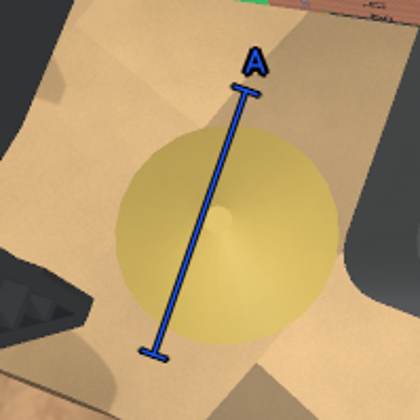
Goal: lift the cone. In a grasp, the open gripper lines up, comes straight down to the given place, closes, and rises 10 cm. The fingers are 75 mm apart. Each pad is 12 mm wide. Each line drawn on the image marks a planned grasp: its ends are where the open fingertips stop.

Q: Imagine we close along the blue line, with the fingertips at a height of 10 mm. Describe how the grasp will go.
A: It slips out of the fingers as they lift.
